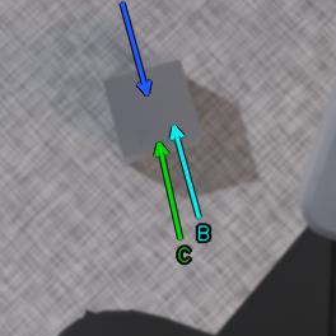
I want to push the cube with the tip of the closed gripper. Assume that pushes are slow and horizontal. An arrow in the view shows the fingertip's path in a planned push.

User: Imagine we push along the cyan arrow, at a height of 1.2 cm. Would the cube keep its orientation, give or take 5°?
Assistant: No
